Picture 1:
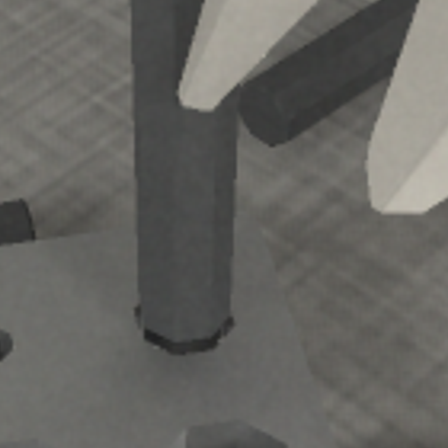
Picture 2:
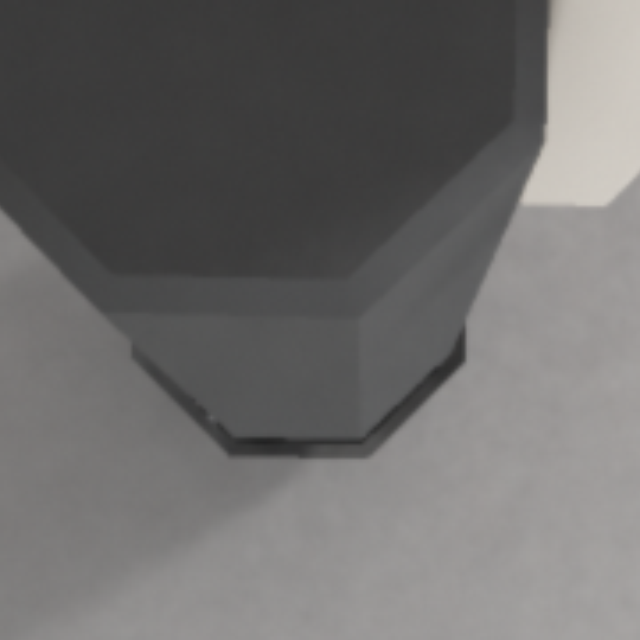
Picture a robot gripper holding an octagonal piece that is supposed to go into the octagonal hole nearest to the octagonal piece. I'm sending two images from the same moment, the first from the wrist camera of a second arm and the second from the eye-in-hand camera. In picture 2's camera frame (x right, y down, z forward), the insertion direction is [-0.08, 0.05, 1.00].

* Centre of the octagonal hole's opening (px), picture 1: (183, 316)
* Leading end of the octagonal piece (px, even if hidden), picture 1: (184, 312)
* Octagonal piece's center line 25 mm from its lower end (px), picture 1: (184, 239)
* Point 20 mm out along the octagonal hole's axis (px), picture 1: (185, 263)
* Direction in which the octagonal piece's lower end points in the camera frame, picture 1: [0.08, 0.69, 0.72]
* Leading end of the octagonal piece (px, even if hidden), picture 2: (301, 288)
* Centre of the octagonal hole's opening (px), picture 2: (300, 291)
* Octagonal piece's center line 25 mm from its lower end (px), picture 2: (292, 248)
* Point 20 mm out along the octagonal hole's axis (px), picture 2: (311, 260)
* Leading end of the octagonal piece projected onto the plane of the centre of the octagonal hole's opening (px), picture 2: (300, 291)
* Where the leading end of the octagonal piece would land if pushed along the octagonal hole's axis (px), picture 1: (183, 316)

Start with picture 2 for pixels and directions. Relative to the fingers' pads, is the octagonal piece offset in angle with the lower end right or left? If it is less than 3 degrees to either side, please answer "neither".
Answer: neither

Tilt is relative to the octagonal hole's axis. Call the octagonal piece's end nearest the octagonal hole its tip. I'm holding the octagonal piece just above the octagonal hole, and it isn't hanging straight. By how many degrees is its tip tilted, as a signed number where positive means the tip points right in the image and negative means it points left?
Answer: 3°
